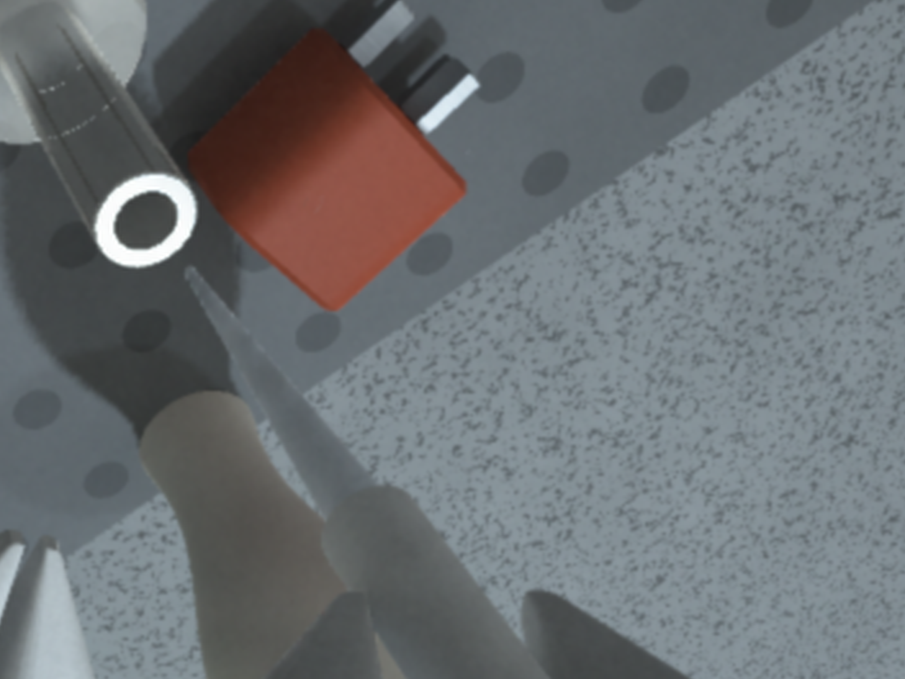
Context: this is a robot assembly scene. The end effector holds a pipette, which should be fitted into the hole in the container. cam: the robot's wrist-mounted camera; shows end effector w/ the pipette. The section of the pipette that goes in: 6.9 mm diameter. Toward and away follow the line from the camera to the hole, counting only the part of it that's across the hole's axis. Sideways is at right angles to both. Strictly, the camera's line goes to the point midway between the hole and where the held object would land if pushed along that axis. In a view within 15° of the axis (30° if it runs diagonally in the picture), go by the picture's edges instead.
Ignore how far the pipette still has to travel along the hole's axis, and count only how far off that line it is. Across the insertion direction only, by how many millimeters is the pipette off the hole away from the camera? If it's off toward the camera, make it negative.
-3.0 mm
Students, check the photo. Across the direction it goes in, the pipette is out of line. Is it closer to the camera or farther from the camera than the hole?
Closer
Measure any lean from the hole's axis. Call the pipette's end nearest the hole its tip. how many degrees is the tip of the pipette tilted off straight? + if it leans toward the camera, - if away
-4.4°
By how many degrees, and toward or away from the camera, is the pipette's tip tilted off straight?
4.4 degrees, away from the camera.
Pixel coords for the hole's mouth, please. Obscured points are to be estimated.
(146, 221)
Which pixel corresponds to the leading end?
(189, 271)
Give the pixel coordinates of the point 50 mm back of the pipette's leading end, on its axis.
(349, 499)
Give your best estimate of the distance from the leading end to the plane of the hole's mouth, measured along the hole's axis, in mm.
17.8 mm
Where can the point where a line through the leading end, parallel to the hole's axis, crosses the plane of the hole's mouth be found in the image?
(145, 200)
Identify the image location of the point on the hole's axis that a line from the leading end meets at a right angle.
(188, 292)
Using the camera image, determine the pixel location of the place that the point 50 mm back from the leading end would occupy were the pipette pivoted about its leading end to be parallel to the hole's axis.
(347, 529)
